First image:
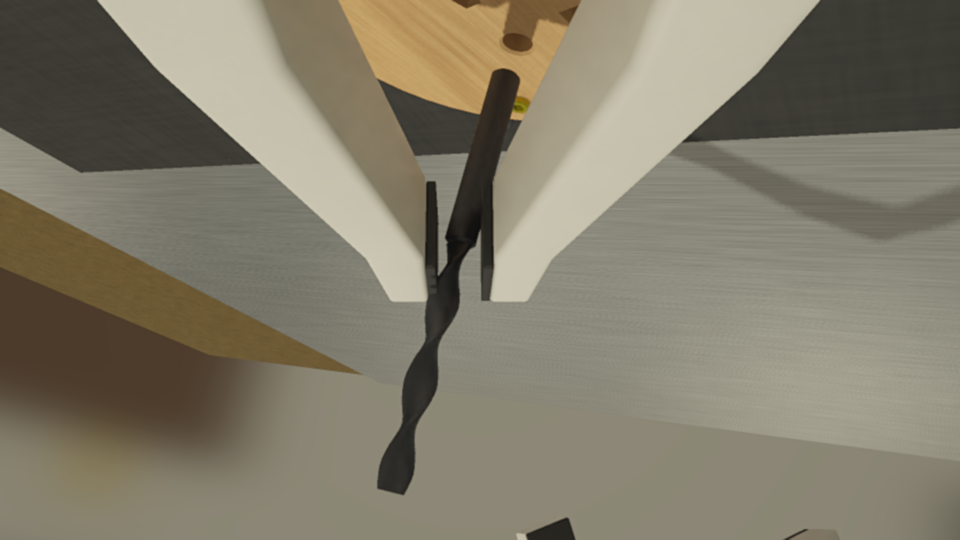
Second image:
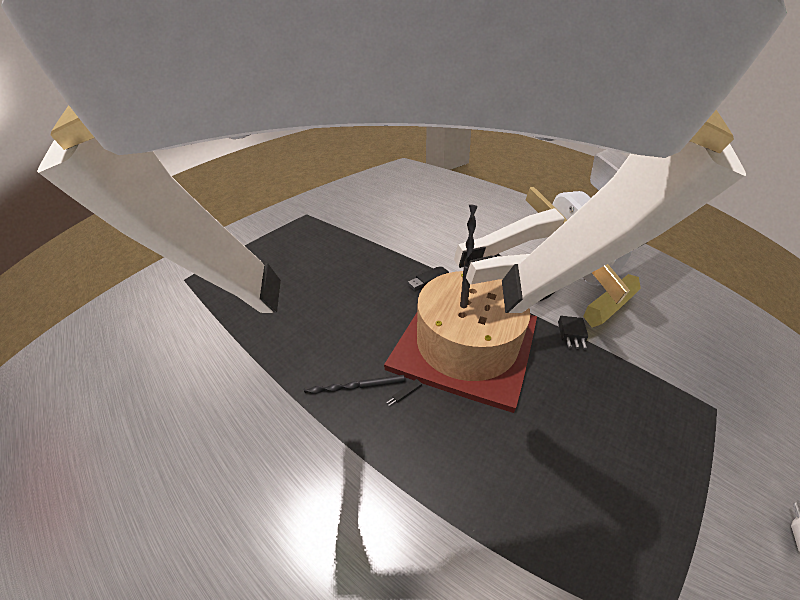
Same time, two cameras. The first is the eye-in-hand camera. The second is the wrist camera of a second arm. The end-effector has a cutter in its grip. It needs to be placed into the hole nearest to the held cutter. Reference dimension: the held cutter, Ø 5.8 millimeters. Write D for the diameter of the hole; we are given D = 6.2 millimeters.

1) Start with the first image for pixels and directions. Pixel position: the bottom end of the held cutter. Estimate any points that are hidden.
(506, 75)
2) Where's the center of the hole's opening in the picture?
(517, 44)
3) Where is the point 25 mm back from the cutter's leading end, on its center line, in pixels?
(474, 189)
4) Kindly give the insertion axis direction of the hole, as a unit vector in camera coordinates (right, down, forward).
[0.21, -0.93, 0.32]
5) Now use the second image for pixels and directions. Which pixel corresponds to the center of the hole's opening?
(462, 314)
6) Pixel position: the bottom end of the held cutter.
(463, 306)
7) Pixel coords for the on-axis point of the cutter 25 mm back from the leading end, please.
(466, 278)
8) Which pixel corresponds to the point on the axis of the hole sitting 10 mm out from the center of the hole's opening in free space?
(463, 304)
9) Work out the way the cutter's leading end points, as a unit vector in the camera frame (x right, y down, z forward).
[0.03, 0.78, 0.62]
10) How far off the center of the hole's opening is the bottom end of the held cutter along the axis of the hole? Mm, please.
7.7 mm
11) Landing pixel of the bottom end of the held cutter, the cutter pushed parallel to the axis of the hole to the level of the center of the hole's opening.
(462, 313)
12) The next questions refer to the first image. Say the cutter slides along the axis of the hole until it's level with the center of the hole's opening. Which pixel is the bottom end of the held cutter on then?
(514, 42)
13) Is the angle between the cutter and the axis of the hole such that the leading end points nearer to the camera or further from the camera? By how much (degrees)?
0°
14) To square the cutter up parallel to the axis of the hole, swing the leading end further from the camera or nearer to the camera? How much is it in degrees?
0°
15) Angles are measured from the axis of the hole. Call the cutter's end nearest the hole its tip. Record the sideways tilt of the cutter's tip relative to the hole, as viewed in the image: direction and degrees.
Right, 2°
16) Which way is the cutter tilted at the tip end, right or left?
Right
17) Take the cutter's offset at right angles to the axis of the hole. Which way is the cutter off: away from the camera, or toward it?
toward
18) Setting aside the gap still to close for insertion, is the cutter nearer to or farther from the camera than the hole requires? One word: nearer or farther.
nearer
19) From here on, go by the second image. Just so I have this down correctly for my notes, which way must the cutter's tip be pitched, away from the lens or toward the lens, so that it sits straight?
Away
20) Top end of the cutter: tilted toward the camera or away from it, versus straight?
Away
